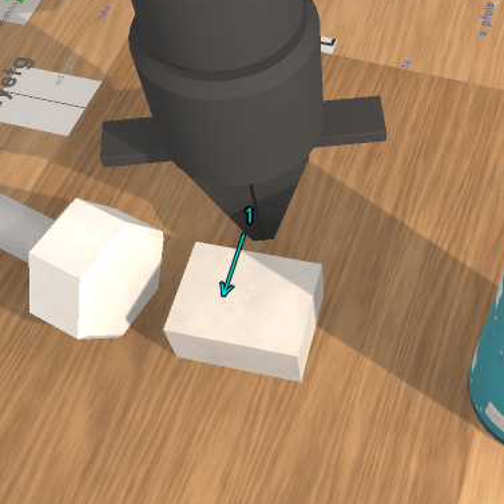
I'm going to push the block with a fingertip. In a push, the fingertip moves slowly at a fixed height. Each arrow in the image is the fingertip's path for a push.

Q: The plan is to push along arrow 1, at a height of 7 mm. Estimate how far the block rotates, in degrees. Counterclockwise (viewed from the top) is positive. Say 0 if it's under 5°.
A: 24
